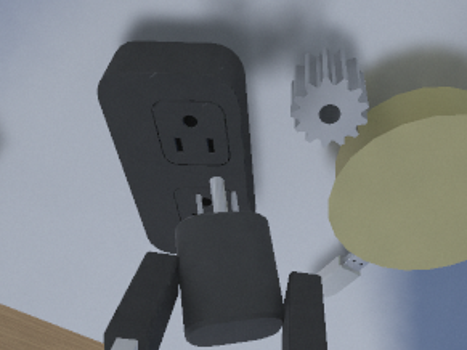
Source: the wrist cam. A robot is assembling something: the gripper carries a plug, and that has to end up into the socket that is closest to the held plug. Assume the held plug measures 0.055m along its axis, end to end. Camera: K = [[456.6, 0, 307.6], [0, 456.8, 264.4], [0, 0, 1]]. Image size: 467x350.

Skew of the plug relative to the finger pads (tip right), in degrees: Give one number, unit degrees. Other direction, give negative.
-16
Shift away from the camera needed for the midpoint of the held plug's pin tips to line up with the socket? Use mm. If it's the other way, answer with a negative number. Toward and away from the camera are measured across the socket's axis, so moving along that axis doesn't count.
0.0
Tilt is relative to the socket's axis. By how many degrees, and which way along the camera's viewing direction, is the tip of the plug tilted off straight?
11° toward the camera
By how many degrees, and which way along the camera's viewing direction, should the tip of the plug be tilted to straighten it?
11° away from the camera
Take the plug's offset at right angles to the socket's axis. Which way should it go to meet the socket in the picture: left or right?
Left
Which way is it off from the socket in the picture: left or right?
Right
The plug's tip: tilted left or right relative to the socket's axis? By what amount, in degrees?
Left, 16°
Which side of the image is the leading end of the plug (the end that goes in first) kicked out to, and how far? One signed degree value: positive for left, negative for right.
16°
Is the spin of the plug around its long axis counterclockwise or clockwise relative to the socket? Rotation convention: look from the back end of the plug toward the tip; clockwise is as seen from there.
Clockwise
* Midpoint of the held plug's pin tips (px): (216, 189)
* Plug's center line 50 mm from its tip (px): (234, 319)
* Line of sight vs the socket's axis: 37°
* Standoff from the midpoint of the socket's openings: 26.9 mm
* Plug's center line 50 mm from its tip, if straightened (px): (195, 303)
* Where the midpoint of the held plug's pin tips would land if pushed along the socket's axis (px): (224, 144)
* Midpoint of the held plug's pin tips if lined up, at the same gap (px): (181, 180)
